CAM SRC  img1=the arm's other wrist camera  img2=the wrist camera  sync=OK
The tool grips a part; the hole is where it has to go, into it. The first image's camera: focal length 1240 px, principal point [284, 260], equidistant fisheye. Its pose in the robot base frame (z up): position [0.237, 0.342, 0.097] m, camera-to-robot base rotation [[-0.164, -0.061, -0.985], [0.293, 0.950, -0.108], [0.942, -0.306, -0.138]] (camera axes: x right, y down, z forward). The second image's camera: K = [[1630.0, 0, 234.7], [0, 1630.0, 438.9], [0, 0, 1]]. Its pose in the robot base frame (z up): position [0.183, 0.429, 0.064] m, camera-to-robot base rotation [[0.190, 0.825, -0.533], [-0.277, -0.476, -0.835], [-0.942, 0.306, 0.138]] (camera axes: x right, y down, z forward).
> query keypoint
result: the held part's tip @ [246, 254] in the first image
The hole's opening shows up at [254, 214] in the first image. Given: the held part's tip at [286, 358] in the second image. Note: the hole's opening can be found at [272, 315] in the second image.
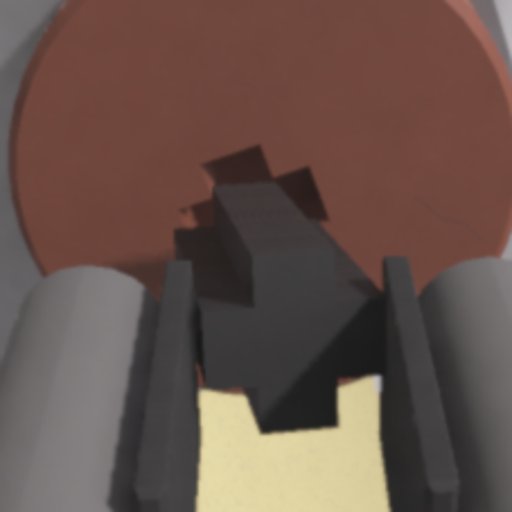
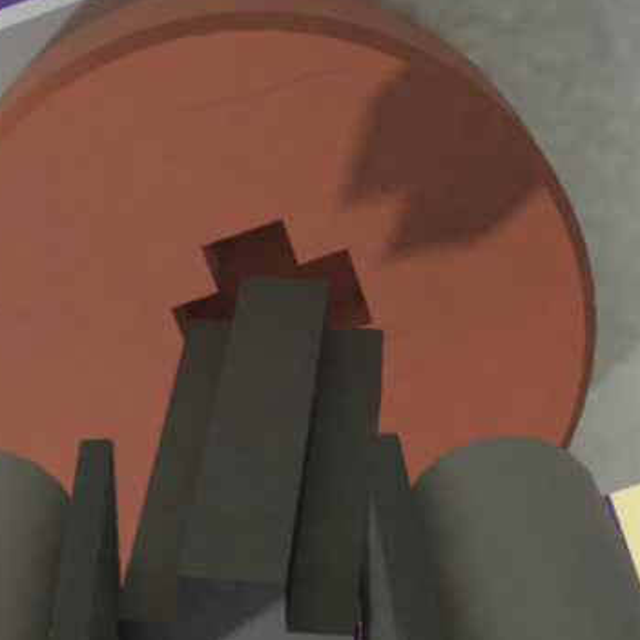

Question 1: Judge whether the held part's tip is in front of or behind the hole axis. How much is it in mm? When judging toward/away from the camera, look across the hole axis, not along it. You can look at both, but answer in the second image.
0.2 mm in front
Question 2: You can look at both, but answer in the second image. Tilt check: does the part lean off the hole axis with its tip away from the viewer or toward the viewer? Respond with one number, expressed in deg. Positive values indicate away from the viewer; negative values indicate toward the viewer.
-12
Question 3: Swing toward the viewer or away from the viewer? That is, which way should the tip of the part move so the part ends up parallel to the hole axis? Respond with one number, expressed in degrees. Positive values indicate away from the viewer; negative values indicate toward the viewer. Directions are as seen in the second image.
+12
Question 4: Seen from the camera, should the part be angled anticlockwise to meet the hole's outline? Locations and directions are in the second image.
Yes
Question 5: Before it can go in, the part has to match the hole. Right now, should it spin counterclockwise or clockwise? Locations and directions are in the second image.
counterclockwise
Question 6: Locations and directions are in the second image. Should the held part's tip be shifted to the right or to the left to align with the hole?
Left
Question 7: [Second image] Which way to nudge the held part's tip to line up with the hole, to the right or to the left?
Left
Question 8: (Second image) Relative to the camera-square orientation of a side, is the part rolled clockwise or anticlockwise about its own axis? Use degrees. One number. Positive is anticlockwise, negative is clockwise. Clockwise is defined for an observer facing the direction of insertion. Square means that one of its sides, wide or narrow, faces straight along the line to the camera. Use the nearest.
+8
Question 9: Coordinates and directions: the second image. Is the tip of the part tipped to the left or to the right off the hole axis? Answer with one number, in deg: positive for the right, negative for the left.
+9
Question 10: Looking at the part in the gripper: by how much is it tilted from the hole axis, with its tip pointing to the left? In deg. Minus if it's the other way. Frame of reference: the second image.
-9
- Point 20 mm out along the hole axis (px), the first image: [252, 303]
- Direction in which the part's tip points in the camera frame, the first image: [-0.16, -0.23, 0.96]
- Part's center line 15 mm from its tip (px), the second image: [264, 487]
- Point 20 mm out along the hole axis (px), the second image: [282, 423]
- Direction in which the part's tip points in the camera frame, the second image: [0.13, -0.64, 0.76]
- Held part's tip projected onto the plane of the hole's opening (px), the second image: [281, 312]
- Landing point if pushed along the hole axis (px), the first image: [247, 216]
